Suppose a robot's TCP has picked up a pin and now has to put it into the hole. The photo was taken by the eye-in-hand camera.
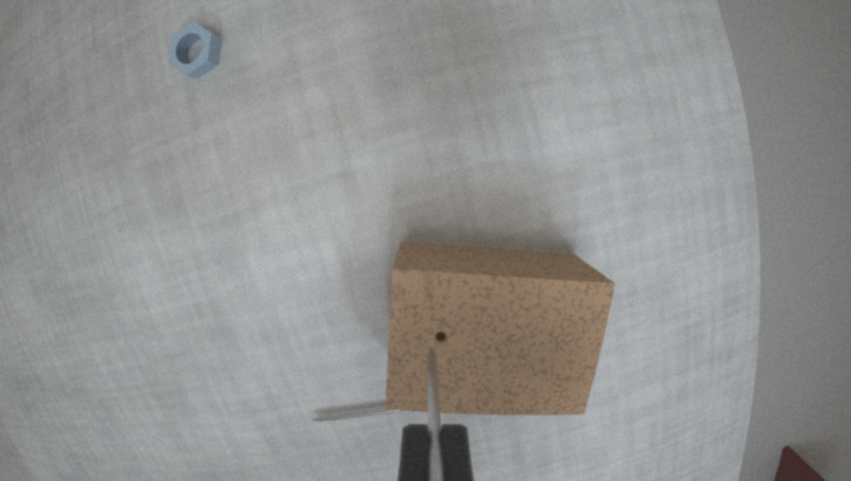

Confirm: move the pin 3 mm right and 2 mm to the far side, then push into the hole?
No. Tilt the pin's back end 3° to the near side, pivoting on its tip. Then make that move, and push it straight in.
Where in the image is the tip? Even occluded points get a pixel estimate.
(431, 347)
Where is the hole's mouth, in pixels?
(440, 337)
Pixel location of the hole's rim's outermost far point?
(441, 342)
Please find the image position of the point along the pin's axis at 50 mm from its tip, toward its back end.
(436, 476)
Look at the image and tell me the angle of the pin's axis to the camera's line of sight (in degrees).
29°
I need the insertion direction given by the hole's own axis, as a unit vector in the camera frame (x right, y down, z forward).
[0.00, -0.20, 0.98]
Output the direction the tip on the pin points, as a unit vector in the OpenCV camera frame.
[0.00, -0.25, 0.97]
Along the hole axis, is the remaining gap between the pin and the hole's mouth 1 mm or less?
No
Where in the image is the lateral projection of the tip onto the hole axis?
(442, 352)
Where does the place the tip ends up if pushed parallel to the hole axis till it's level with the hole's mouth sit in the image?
(431, 333)
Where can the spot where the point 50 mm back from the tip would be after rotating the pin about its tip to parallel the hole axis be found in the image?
(435, 466)
